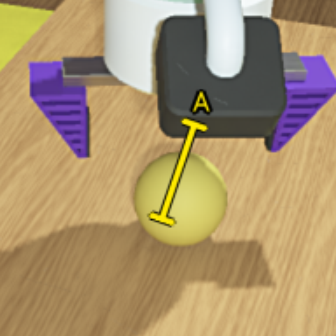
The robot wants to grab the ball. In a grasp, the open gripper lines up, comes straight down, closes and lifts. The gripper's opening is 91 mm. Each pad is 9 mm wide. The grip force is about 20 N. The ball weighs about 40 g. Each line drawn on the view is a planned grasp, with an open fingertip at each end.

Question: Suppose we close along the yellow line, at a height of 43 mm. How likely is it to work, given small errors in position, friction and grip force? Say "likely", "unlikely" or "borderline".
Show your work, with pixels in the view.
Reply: Open fingertips: (161, 218) and (194, 124)
Way in: clear.
The fingers overlap it by 7 mm from their tips.
They meet a corner or a slope.
That's too steep for friction to hold.
Answer: unlikely
